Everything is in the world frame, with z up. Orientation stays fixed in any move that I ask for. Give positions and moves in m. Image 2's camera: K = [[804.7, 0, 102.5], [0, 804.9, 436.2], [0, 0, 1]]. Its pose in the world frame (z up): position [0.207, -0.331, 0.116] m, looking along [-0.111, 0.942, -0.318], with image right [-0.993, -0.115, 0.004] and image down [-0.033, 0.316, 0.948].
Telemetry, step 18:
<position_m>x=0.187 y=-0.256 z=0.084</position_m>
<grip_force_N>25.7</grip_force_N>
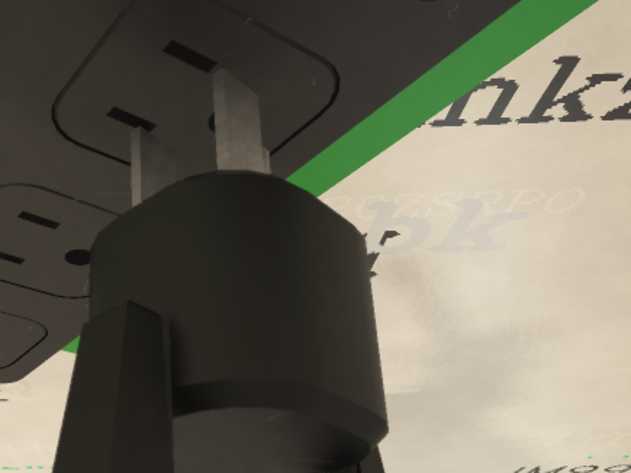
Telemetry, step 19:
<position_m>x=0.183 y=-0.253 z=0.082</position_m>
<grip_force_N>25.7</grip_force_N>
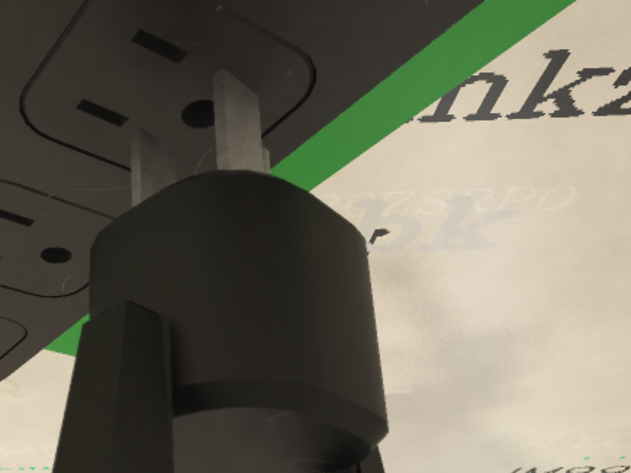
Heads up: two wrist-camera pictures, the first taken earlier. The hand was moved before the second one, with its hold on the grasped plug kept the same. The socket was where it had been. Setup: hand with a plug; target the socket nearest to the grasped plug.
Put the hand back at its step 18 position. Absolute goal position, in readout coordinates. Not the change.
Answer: x=0.187 y=-0.256 z=0.084
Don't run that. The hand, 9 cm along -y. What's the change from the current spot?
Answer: x=0.000 y=-0.090 z=0.000
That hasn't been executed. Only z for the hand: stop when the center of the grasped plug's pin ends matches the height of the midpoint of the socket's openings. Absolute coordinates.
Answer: x=0.183 y=-0.253 z=0.077
